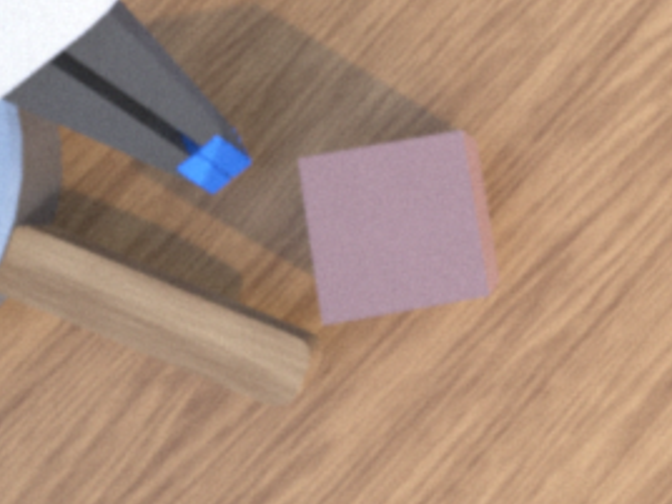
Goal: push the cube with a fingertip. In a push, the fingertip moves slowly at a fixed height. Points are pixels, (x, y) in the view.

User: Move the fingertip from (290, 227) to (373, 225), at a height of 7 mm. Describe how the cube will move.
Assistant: It slides along with almost no turn.
